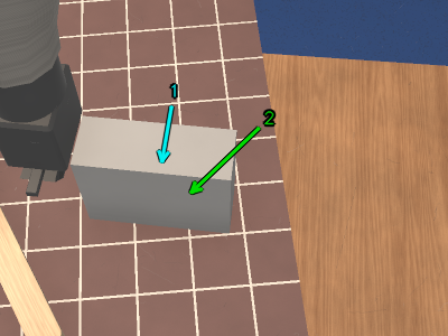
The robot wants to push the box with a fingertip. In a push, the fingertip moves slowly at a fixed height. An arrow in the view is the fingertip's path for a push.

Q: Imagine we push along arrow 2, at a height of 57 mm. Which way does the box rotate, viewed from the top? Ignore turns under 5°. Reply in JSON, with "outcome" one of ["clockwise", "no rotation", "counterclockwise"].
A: {"outcome": "clockwise"}
